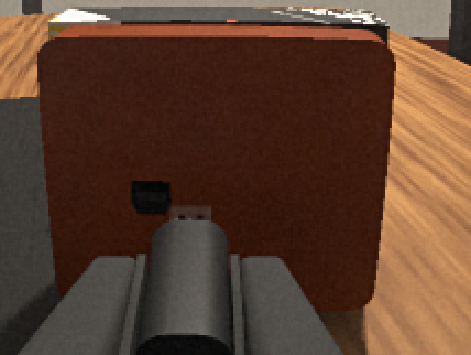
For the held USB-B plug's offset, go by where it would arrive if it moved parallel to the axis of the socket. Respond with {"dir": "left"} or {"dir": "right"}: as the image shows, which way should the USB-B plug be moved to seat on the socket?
{"dir": "left"}
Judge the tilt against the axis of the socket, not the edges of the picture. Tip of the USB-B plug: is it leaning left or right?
Left.
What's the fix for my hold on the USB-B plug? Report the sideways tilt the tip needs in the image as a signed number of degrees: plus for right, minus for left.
2°
